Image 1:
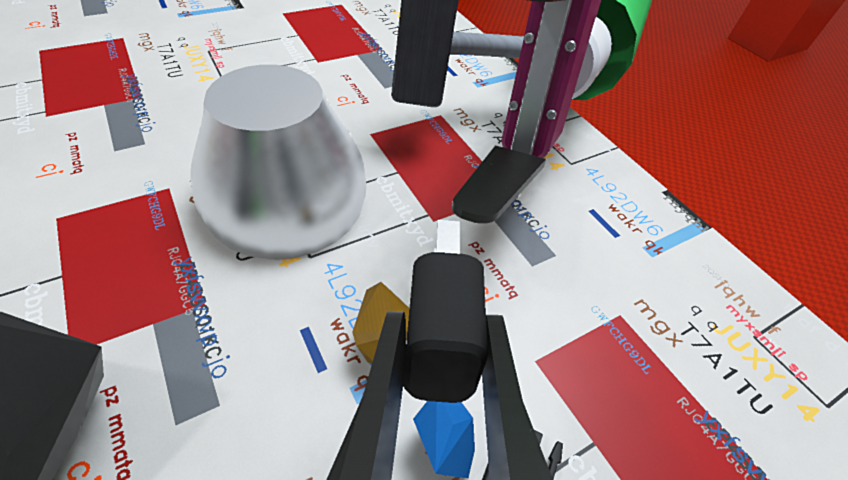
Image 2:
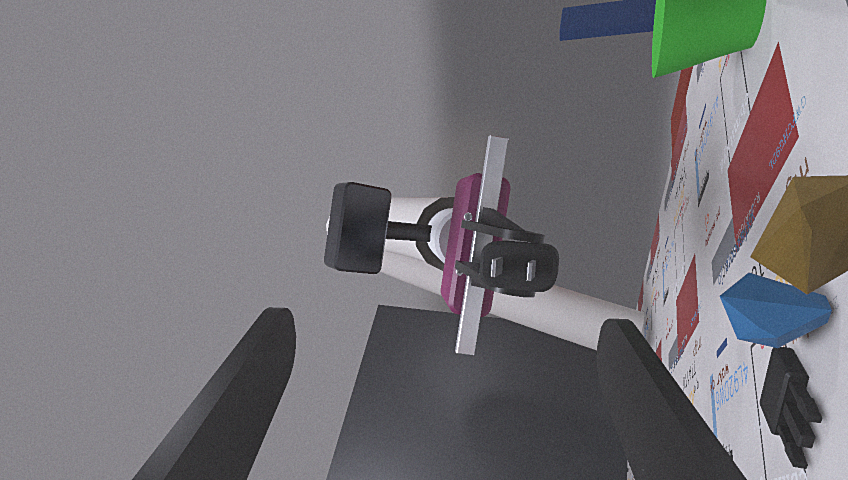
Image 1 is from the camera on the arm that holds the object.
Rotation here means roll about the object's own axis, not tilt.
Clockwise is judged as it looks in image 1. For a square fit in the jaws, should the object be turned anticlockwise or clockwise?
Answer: Anticlockwise

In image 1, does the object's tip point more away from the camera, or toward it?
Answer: Away

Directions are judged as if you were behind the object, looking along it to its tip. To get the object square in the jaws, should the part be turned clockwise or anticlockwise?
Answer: Anticlockwise

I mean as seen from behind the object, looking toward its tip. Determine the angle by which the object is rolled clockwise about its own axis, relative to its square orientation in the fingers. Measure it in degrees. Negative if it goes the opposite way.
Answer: 4.7

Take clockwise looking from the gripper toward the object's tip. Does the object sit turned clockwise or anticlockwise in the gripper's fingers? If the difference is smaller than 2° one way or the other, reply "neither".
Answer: Clockwise
